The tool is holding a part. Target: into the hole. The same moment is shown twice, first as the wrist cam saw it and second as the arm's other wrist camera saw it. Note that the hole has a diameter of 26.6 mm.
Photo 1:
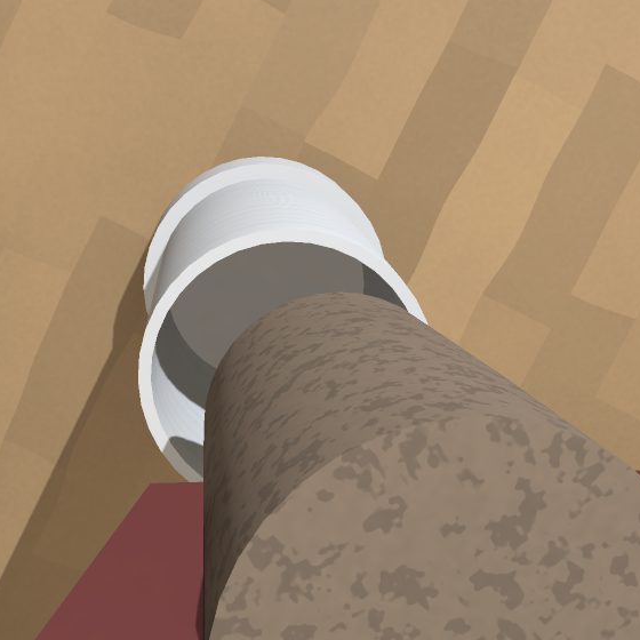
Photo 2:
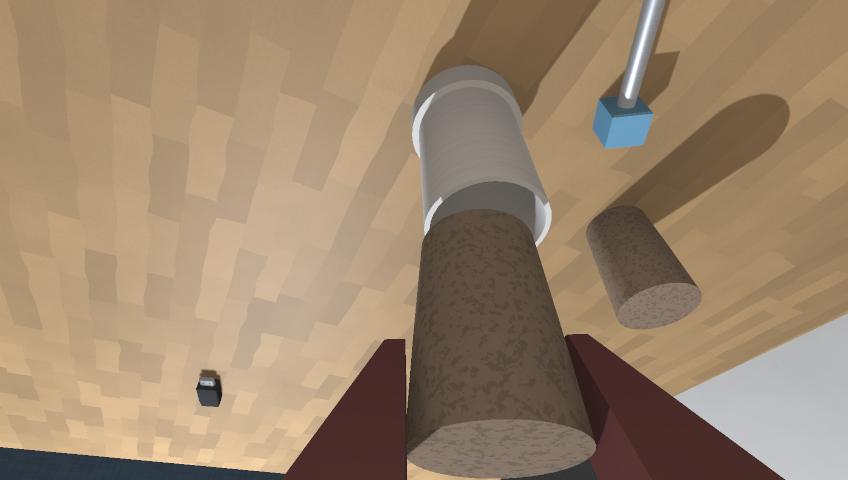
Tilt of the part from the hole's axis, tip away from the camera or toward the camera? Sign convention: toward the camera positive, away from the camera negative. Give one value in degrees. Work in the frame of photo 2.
0
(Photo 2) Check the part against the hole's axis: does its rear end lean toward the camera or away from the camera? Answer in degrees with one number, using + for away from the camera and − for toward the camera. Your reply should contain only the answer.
0
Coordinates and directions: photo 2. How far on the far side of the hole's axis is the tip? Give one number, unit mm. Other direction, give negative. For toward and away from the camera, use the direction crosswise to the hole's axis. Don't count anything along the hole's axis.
-2.5
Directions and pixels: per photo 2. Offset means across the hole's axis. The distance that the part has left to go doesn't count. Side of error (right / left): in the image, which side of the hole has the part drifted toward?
Left
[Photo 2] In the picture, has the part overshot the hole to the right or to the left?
It has overshot to the left.
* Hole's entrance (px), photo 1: [287, 375]
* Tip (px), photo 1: [335, 420]
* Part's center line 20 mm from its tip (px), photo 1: [383, 512]
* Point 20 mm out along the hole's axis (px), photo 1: [306, 452]
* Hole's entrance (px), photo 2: [487, 227]
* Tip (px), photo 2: [477, 250]
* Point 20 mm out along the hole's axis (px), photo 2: [502, 298]
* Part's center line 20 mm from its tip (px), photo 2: [485, 333]
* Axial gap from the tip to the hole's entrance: 8.5 mm
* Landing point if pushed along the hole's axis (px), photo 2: [472, 222]
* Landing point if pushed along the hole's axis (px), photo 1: [324, 390]
